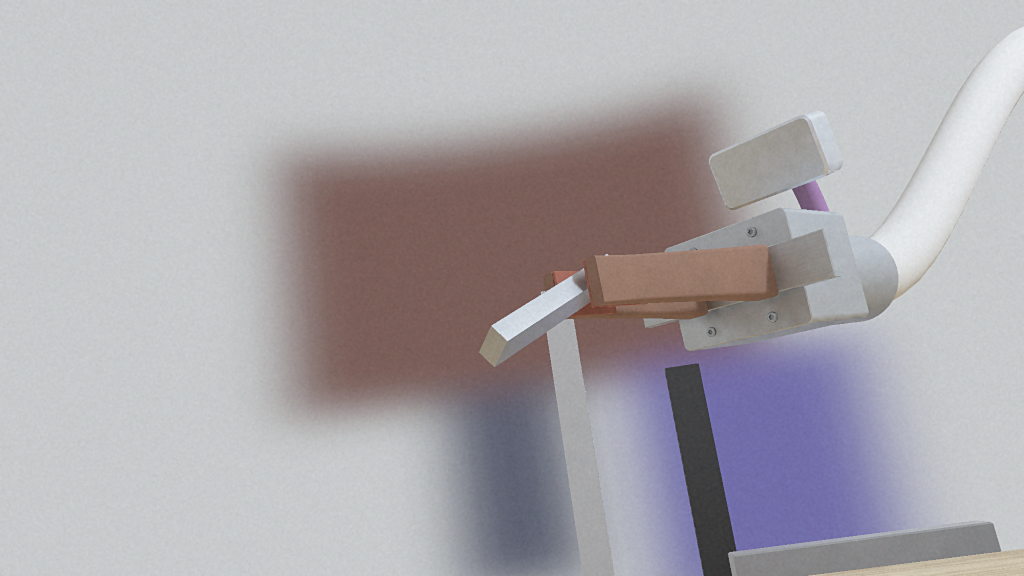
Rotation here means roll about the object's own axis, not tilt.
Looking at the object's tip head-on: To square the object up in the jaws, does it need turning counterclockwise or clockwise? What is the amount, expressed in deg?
31° clockwise
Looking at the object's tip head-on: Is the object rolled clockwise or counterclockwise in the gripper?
Counterclockwise
